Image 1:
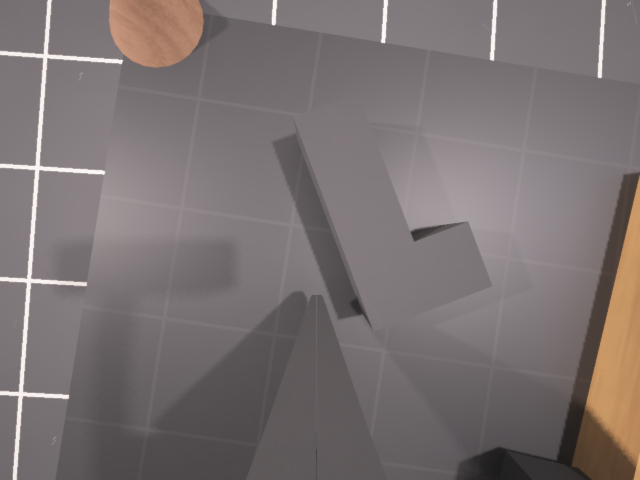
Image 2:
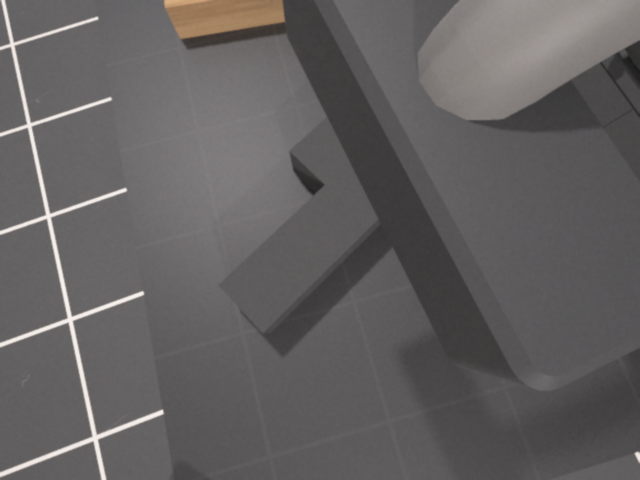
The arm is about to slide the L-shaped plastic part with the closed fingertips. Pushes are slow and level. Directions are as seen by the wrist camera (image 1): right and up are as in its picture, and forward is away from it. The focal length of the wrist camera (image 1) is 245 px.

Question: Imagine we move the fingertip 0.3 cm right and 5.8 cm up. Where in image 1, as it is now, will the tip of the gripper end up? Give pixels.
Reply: [323, 169]

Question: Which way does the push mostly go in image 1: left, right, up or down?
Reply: up

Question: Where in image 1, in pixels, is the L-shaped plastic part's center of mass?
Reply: [376, 224]

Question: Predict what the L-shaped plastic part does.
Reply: It slides, and turns clockwise by about 10° (seen from above).
